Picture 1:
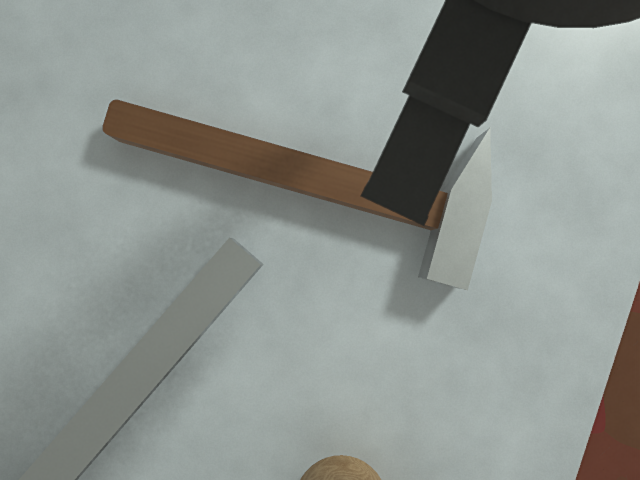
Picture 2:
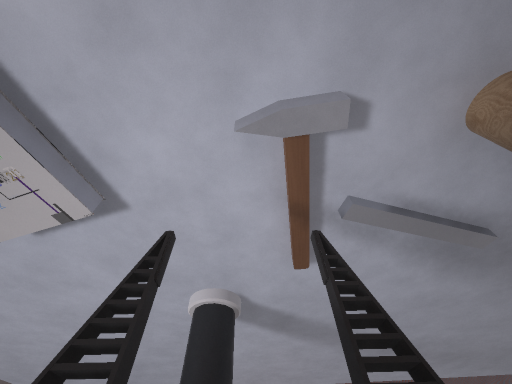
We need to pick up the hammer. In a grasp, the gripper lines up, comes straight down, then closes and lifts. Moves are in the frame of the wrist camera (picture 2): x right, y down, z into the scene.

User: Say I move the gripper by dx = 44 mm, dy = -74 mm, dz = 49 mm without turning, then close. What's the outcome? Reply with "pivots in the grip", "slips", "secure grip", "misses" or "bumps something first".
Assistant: secure grip

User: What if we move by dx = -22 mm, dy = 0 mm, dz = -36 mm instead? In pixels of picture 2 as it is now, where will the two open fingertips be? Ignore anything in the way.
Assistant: (109, 247) and (286, 246)
